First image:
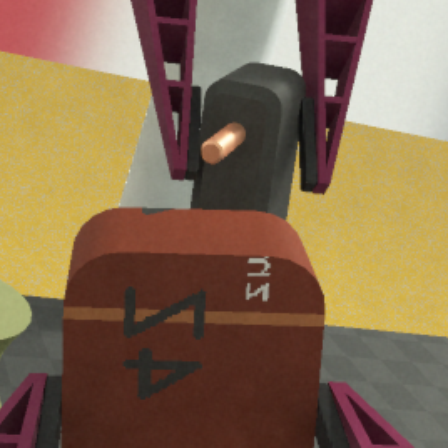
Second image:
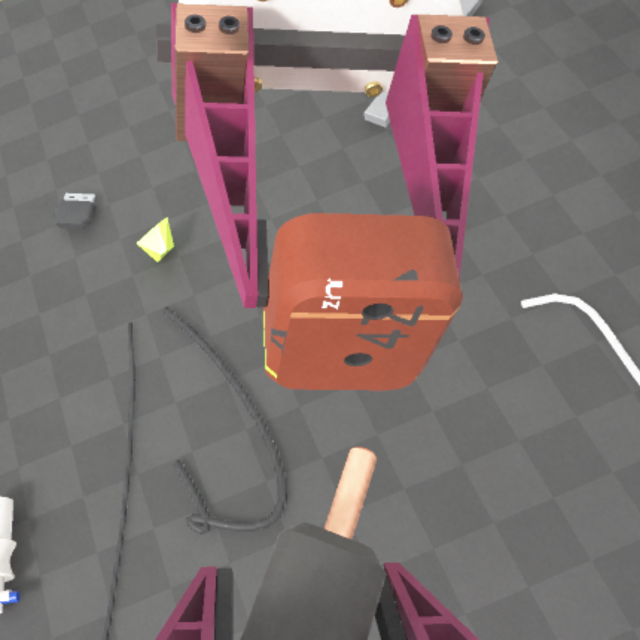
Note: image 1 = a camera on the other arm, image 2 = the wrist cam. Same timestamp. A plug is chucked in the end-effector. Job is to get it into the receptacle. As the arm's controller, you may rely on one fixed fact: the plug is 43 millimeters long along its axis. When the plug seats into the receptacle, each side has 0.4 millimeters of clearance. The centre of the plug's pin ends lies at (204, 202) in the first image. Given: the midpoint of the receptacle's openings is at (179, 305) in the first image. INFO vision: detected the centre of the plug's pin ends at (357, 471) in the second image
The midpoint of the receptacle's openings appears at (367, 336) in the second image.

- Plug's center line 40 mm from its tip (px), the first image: (260, 148)
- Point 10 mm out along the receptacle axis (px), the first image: (176, 274)
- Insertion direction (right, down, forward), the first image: [0.00, 0.22, -0.98]
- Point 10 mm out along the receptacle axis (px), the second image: (372, 383)
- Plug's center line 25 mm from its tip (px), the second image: (309, 620)
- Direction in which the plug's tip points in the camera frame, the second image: [0.36, -0.79, 0.49]
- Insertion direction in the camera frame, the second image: [-0.02, -0.84, 0.55]
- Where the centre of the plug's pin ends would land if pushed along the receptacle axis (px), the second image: (342, 323)
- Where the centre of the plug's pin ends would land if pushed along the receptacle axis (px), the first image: (218, 276)
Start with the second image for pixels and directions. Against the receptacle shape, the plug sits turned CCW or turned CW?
CCW
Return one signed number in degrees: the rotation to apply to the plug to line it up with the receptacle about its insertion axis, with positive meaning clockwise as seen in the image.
4
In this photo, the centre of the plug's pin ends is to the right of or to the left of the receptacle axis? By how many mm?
Left, 4.4 mm
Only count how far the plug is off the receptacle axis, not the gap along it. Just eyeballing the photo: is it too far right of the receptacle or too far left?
It's too far left.
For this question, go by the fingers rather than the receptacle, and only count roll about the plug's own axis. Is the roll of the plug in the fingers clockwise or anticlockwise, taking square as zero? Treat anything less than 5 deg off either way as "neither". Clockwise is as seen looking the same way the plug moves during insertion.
neither
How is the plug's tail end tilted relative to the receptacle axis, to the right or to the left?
Left
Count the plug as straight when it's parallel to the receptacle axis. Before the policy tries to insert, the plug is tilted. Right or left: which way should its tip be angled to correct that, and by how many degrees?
Left, 22 degrees
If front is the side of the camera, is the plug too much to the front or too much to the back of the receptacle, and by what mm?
Too much to the front, 6.2 mm.
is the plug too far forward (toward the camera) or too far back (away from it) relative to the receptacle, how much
too far forward, 6.2 mm
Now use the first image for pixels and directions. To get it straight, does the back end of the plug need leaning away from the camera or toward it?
Toward the camera
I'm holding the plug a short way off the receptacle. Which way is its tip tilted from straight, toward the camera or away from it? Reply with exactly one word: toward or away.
toward
